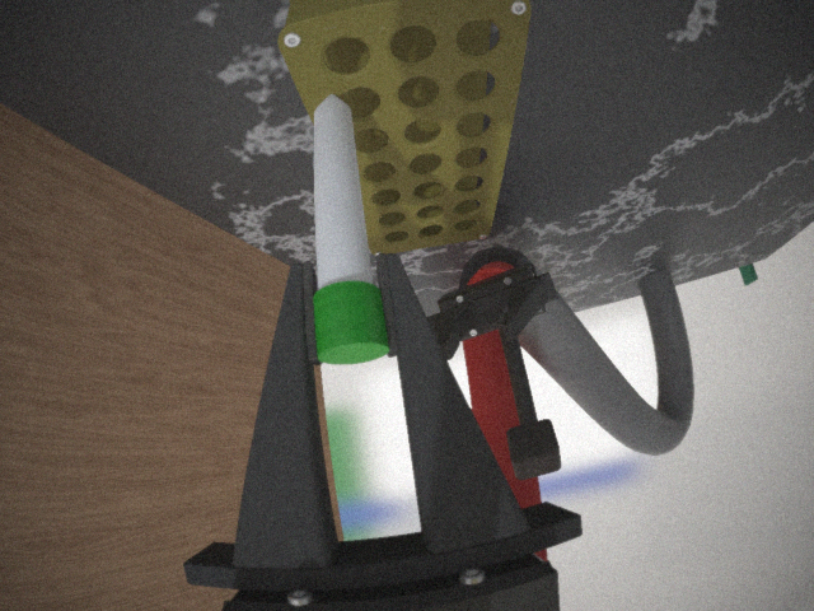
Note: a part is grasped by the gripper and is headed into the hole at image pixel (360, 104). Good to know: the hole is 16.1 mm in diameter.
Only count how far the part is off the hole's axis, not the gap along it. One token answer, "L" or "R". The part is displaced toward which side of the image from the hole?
L
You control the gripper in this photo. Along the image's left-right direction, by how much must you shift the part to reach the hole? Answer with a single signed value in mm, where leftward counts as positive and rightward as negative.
-10 mm
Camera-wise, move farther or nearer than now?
Farther
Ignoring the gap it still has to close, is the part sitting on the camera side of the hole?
Yes
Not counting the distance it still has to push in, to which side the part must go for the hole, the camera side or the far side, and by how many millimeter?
To the far side, 8 mm.
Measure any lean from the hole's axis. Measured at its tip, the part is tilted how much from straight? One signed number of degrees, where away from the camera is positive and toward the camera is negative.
+6°
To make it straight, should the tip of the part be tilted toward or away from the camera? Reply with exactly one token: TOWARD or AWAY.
TOWARD
